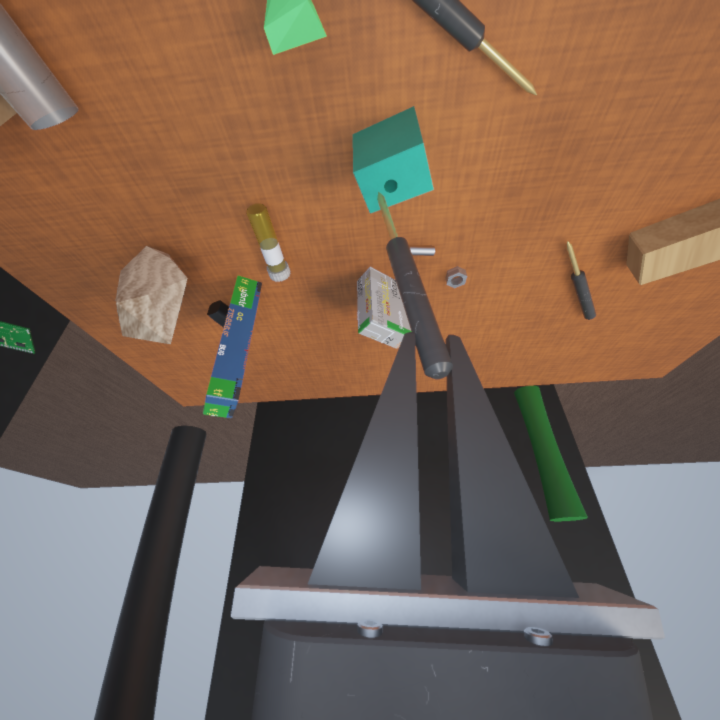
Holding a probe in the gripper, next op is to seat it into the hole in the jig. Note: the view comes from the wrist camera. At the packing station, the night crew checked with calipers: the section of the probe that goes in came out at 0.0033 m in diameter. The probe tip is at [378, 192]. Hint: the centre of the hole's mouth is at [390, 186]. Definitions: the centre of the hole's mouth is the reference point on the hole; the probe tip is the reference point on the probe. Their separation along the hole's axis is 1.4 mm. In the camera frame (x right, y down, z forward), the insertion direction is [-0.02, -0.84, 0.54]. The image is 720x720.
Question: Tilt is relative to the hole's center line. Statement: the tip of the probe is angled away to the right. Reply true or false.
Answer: false
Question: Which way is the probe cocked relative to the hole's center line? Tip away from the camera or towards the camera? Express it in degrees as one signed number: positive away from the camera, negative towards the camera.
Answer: -2
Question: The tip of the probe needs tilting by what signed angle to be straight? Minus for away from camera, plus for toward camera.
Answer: -2°
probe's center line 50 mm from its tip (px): [405, 270]
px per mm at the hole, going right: 2.3
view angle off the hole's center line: 30°
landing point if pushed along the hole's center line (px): [378, 190]
